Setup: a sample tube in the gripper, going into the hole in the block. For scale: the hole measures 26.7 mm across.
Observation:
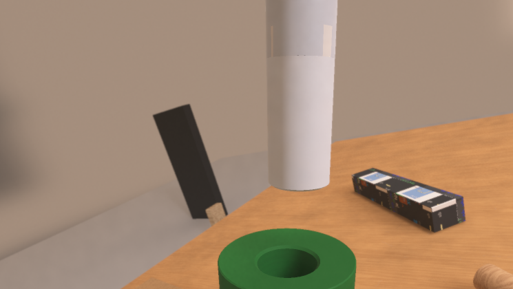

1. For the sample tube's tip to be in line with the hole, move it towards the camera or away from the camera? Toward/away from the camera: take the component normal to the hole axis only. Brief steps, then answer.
Tip at [298, 183], hole at [287, 259]
Gap along the axis ≈ 33.9 mm
Pushed straight in, it lands at [297, 255]
Its miss has a component of 4.6 px away from the camera
Scale that way ≈ 1.09 px/mm
Offset = 4.6 / 1.09 = 4.2 mm
Final answer: towards
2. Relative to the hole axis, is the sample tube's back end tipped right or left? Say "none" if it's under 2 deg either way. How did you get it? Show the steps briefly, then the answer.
Tip at [298, 183]
50 mm back along its center line: [300, 54]
If it were straight, that would be at [300, 54]
The difference has a component of 0.0 px right
At about 2.69 px/mm, that's 0.0 / 2.69 = 0.0 mm
Its back end leans asin(0.0 / 50) = 0° that way
Final answer: none
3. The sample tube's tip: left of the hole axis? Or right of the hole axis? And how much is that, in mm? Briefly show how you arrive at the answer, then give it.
Tip at [298, 183], hole at [287, 259]
Gap along the axis ≈ 33.9 mm
Pushed straight in, it lands at [297, 255]
Its miss has a component of 10.4 px right
Scale that way ≈ 2.23 px/mm
Offset = 10.4 / 2.23 = 4.7 mm
Final answer: 4.7 mm right
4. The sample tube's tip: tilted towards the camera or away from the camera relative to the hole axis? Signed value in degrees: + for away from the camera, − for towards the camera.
0
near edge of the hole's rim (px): [286, 276]
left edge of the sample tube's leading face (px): [271, 183]
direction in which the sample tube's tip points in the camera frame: [0.00, 0.95, 0.32]
